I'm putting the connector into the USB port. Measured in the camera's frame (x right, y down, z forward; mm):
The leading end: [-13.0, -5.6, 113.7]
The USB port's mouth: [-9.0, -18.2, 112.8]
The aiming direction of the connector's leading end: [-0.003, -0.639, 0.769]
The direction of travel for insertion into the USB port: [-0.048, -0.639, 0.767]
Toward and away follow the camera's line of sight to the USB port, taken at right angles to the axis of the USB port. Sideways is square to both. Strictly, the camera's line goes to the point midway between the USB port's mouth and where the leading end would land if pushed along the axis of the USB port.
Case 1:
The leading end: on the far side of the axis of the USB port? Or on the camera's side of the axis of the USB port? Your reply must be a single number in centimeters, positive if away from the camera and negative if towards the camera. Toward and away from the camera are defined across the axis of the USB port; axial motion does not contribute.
1.1
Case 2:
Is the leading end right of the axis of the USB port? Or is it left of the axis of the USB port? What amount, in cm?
left, 0.3 cm
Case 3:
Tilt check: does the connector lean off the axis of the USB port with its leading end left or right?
right
